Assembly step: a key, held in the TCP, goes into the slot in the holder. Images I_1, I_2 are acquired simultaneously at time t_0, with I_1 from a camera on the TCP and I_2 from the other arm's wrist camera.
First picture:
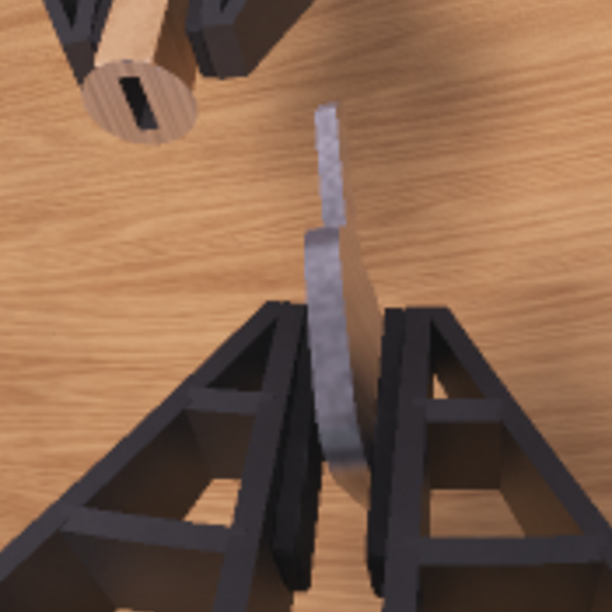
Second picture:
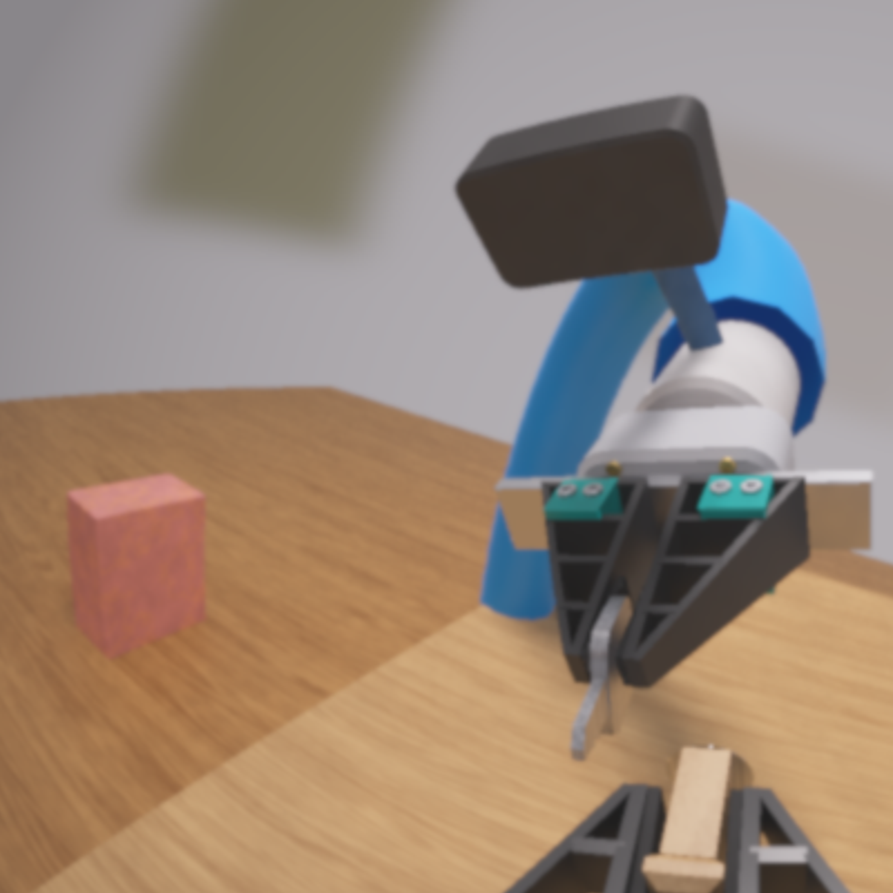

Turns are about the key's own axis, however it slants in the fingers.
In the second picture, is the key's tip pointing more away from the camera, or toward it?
Toward
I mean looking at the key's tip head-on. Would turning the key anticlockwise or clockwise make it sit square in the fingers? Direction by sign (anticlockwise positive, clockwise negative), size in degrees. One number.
+5
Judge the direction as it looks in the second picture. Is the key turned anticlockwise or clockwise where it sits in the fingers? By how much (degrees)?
Clockwise, 5 degrees
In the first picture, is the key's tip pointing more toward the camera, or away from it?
Away
